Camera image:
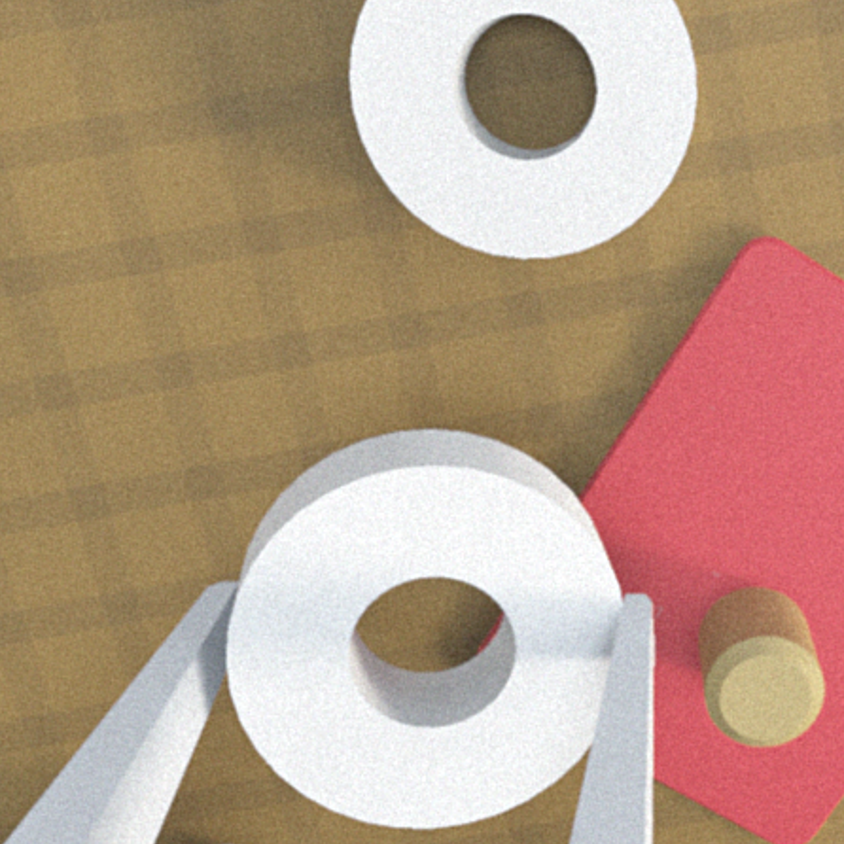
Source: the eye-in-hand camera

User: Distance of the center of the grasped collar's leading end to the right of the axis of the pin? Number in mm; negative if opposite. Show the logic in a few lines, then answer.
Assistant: Leading end at (429, 603), pin at (765, 698)
Gap along the axis ≈ 16.6 mm
Pushed straight on, it lands at (444, 557)
Its miss has a component of 324.9 px to the left
Scale that way ≈ 7.43 px/mm
Offset = 324.9 / 7.43 = 43.7 mm
Answer: -43.7
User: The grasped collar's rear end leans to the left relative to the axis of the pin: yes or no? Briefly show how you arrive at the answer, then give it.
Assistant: Leading end at (429, 603)
10 mm back along its center line: (431, 634)
If it were straight, that would be at (418, 634)
The difference has a component of 12.8 px to the right
At about 8.79 px/mm, that's 12.8 / 8.79 = 1.5 mm
Its rear end leans asin(1.5 / 10) = 9° that way, so its leading end points to the left
Answer: no
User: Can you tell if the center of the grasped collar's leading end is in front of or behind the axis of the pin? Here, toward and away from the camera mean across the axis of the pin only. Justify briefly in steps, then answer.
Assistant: Leading end at (429, 603), pin at (765, 698)
Gap along the axis ≈ 16.6 mm
Pushed straight on, it lands at (444, 557)
Its miss has a component of 136.6 px toward the viewer
Scale that way ≈ 6.87 px/mm
Offset = 136.6 / 6.87 = 19.9 mm
Answer: in front
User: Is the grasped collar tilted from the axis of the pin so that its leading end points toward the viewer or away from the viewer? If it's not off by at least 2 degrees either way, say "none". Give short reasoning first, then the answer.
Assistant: If it were straight, the grasped collar would be seen about 22° from end-on
It's seen about 22° from end-on
Its rear end leans 22 - 22 = 0°
Answer: none
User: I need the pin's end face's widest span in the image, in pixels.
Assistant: 92 px
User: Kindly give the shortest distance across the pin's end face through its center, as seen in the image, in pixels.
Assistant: 84 px
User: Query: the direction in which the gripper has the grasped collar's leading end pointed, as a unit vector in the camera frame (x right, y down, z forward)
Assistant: [-0.24, -0.29, 0.93]
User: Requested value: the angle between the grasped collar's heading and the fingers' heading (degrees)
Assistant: 24 degrees
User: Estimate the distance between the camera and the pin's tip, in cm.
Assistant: 21.9 cm
